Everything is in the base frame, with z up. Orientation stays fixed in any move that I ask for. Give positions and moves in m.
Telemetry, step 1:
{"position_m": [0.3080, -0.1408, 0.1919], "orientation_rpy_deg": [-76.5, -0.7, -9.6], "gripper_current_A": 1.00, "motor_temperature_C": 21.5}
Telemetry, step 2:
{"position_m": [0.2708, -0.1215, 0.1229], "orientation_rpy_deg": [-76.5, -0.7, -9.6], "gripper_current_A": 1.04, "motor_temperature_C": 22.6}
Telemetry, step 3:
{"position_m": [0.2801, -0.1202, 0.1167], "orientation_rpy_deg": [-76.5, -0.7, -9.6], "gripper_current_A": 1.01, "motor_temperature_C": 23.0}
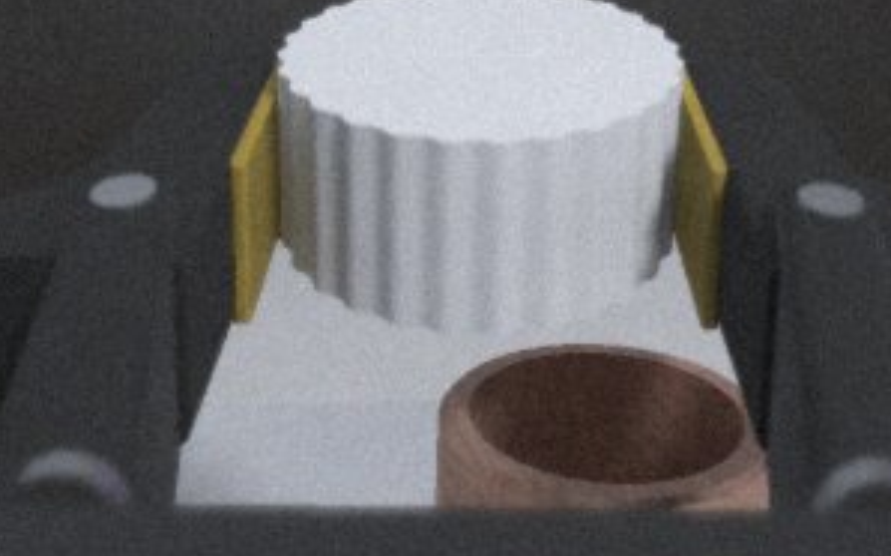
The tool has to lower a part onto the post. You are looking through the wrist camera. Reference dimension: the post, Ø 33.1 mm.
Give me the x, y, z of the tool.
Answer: [0.2801, -0.1202, 0.1167]
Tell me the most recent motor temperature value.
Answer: 23.0 C
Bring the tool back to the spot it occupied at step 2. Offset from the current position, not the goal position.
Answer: [-0.0093, -0.0013, 0.0062]
